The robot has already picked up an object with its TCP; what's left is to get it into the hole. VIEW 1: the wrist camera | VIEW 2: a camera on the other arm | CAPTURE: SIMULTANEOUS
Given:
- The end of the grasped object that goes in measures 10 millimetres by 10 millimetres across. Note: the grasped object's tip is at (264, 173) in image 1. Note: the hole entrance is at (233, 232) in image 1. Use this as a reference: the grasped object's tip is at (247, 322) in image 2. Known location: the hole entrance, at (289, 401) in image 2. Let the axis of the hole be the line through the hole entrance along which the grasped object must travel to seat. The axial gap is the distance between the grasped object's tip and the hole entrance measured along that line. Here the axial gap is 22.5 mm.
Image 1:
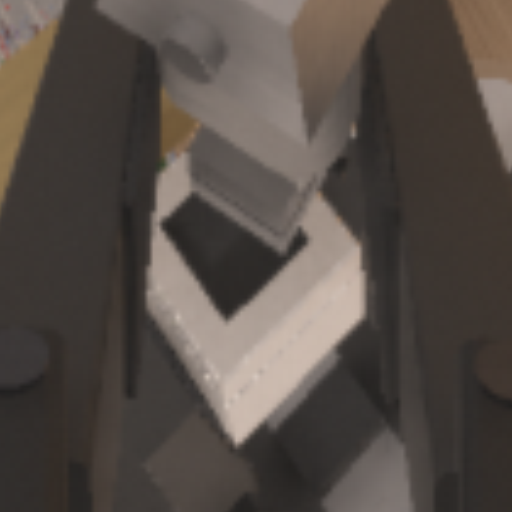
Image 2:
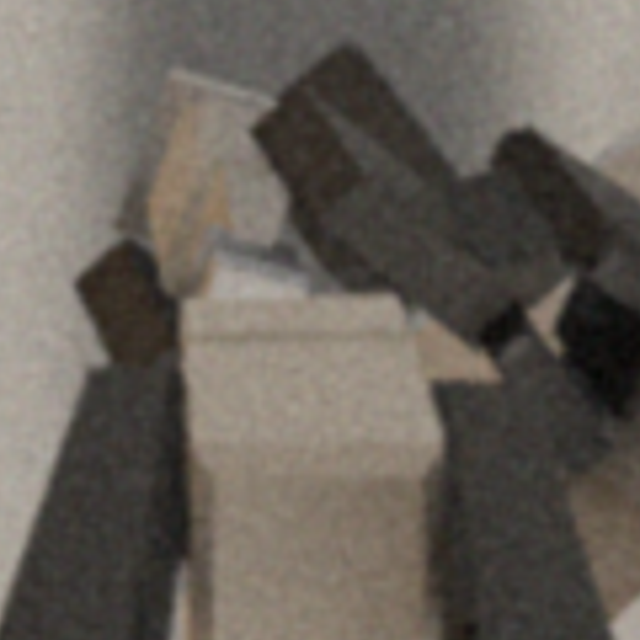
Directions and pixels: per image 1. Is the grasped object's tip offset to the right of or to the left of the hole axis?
right
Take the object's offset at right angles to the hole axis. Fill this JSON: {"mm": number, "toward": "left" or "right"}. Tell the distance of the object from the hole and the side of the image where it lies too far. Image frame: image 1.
{"mm": 4, "toward": "right"}
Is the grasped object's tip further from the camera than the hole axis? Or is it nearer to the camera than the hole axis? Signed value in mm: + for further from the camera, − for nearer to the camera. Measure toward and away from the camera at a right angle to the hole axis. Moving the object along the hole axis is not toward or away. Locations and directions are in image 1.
-3
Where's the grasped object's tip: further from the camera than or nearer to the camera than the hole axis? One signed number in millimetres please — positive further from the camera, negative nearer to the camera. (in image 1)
-3
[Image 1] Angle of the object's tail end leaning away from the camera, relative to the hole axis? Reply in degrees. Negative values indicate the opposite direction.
4
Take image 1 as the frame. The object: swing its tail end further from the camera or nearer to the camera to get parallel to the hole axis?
nearer
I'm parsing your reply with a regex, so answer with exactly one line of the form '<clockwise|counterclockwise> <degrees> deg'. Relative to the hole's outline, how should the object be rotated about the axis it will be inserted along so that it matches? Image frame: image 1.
clockwise 19 deg
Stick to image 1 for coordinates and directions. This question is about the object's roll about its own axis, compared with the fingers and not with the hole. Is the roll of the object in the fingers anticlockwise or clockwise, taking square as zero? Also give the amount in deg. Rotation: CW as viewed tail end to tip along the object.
32 degrees clockwise
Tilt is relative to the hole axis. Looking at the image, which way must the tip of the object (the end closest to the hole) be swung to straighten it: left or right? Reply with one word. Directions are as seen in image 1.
right
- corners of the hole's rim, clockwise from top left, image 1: (157, 224), (240, 146), (311, 240), (226, 324)
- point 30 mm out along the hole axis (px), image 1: (211, 118)
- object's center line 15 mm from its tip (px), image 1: (260, 93)
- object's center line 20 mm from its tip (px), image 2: (222, 225)
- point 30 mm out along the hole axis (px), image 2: (263, 245)
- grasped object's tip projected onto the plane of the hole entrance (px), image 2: (264, 451)
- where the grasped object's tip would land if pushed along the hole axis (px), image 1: (276, 254)
